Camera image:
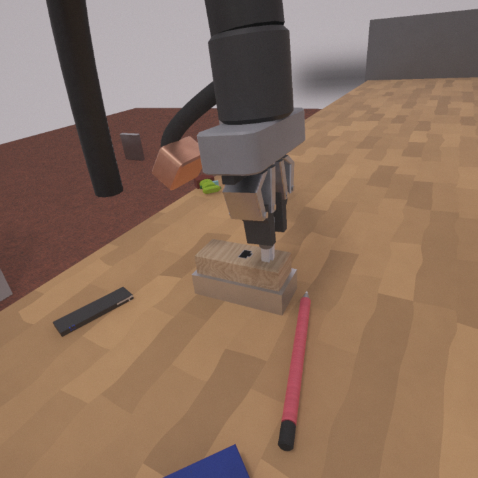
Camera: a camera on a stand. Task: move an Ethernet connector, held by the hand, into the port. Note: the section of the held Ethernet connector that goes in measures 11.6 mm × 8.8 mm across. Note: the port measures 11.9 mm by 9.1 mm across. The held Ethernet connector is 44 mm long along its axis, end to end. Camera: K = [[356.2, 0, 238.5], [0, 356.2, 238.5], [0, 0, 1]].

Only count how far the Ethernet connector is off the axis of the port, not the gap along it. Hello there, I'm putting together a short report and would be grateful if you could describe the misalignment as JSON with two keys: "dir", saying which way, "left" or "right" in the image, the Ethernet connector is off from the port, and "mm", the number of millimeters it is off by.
{"dir": "right", "mm": 18.8}
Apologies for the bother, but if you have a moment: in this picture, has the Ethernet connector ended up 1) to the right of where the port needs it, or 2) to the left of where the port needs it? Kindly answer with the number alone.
1
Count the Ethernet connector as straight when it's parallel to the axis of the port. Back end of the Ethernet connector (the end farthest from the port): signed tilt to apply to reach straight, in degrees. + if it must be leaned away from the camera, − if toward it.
9°
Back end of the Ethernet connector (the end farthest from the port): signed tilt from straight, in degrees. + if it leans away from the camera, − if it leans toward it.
-9°
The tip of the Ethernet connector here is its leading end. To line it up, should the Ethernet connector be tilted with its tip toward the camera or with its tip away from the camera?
Tilt it 9° with its tip toward the camera.
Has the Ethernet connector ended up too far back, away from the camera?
No
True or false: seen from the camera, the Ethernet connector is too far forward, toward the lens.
True
